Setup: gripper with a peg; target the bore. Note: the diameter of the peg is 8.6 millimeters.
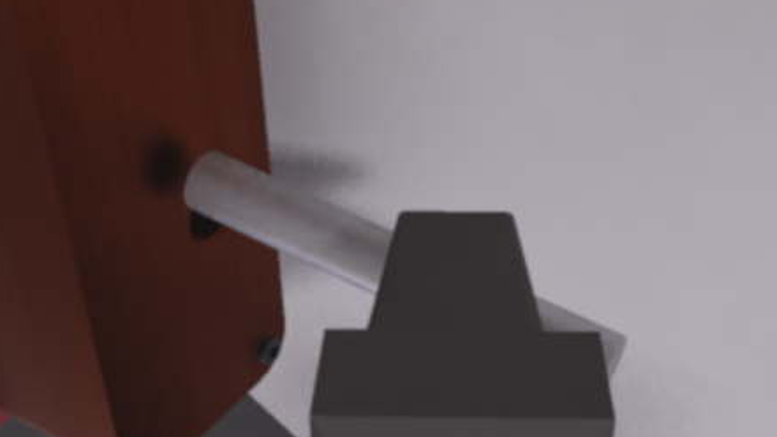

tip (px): [204, 180]
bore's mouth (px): [213, 211]
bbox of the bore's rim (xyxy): [192, 182, 233, 240]
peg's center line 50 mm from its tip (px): [527, 329]
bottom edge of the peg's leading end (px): [191, 208]
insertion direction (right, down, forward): [-0.87, -0.32, 0.38]
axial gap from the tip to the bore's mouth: 3.5 mm
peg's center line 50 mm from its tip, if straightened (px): [526, 301]
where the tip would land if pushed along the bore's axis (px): [184, 172]
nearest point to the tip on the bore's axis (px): [232, 218]
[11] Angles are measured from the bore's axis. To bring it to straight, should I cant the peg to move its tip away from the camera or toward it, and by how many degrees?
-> Tip away from the camera, 6°
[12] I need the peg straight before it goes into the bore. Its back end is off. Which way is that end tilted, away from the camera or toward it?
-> Away from the camera.
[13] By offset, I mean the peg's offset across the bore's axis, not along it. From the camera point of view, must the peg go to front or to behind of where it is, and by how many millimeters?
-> To behind, 9.6 mm
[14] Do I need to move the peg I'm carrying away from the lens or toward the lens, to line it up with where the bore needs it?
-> I need to move it away from the lens.
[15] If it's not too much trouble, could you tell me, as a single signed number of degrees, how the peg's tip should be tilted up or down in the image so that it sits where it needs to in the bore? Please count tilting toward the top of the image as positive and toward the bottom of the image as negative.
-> -4°
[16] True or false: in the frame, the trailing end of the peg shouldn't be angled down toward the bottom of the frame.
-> True
